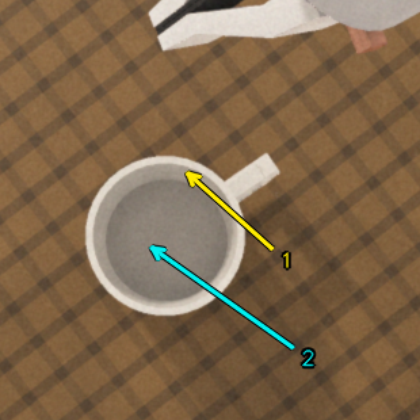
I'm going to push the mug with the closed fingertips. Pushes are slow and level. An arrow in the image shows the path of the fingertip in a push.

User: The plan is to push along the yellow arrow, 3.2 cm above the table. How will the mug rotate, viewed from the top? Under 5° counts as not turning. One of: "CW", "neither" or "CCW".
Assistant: CCW
